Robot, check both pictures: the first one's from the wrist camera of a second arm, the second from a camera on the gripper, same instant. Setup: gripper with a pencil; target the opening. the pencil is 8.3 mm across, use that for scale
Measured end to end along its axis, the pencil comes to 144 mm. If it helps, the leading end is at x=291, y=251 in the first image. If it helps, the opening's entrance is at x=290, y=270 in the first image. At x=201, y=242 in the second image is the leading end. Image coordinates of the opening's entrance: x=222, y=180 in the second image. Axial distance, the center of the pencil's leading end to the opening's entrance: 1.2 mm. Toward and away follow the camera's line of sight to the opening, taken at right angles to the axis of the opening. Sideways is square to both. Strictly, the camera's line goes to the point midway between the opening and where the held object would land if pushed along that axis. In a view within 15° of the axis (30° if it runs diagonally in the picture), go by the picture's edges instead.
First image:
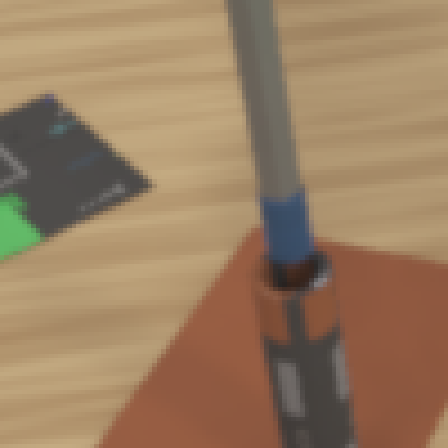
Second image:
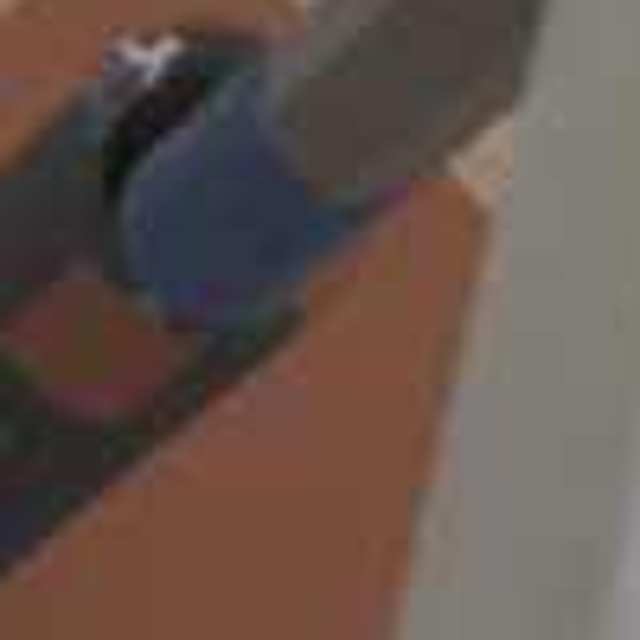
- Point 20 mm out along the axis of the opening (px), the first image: x=275, y=178
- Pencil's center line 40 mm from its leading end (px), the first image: x=258, y=58
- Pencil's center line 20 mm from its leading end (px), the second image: x=407, y=59
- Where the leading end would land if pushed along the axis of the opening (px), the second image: x=190, y=252
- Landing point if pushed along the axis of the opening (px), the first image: x=292, y=257
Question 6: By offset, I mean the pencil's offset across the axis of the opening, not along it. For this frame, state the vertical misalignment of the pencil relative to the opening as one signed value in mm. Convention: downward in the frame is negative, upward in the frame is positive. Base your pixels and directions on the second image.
-1.4 mm
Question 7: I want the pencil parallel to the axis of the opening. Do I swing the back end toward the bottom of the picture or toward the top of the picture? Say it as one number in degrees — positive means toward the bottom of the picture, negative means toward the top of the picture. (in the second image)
0.0
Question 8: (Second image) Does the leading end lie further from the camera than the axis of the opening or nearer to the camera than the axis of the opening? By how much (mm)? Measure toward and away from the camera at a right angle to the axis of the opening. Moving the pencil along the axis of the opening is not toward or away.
Nearer, 3.4 mm
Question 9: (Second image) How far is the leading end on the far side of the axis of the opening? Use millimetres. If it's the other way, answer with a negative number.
-3.4
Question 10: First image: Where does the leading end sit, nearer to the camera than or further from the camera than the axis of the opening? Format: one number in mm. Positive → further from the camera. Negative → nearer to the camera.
+3.6
